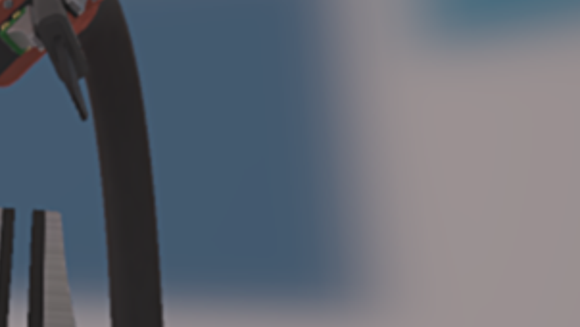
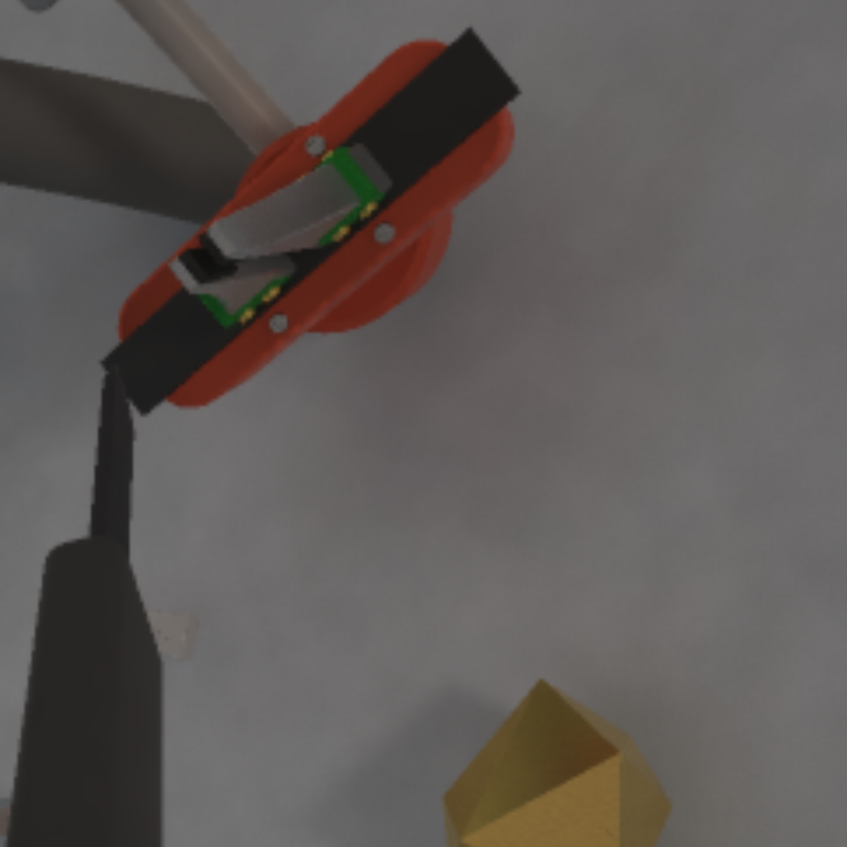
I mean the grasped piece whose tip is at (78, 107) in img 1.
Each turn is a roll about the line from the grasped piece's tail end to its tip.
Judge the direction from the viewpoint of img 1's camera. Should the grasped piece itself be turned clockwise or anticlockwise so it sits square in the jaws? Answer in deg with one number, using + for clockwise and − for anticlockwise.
-19.2
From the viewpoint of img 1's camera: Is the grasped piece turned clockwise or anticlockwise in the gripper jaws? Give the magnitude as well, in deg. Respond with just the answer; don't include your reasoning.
clockwise, 19.2°
